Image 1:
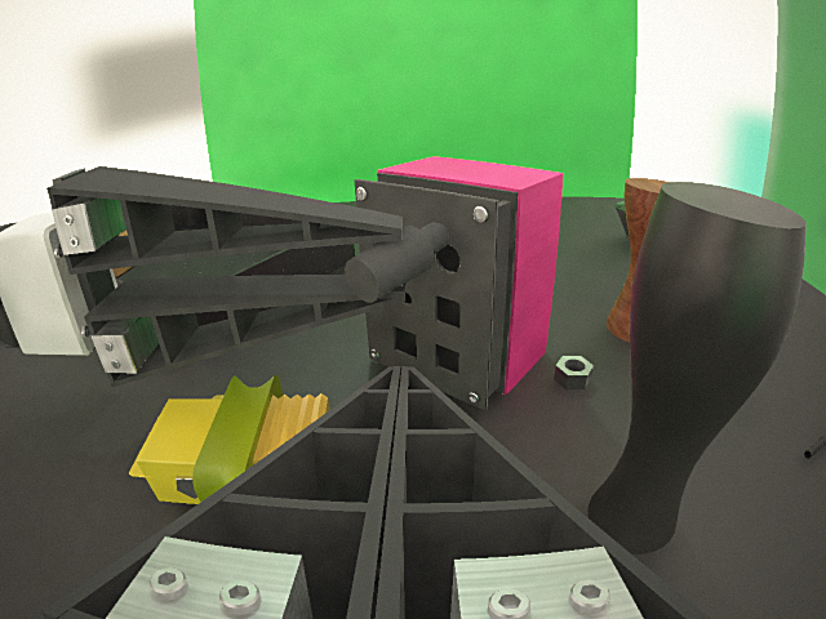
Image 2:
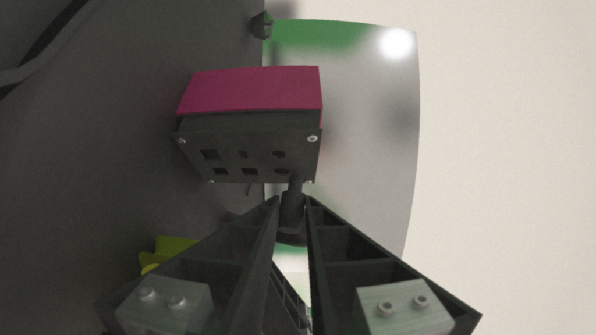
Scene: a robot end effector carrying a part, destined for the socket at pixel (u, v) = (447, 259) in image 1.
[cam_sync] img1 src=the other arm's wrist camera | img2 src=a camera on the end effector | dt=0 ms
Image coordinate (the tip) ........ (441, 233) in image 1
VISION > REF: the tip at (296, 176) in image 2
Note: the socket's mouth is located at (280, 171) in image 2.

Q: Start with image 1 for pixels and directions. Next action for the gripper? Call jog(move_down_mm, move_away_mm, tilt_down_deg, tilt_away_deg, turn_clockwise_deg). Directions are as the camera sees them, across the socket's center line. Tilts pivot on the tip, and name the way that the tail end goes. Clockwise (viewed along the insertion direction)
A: jog(9.6, 6.1, -4, -6, 0)

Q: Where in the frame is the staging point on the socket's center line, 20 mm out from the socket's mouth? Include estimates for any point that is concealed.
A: (414, 276)

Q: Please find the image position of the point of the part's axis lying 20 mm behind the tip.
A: (404, 255)

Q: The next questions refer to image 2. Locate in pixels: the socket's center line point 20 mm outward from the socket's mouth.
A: (279, 197)

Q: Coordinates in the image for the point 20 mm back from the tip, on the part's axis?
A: (293, 202)

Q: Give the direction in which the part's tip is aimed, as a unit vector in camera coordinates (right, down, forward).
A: [0.11, -0.85, 0.52]

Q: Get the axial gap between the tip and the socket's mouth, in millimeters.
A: 4

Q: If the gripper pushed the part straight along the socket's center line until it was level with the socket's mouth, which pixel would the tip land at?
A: (296, 171)

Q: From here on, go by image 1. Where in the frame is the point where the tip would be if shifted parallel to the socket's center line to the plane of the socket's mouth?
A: (447, 230)
